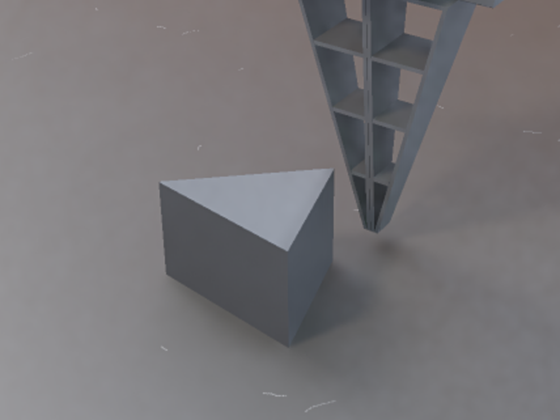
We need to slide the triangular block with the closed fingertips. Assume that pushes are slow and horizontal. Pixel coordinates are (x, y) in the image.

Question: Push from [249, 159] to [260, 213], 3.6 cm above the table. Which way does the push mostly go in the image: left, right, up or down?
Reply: down

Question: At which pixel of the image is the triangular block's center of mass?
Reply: [260, 246]

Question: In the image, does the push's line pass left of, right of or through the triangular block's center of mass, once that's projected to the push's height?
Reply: Through it

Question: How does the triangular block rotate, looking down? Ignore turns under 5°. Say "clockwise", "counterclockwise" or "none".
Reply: none
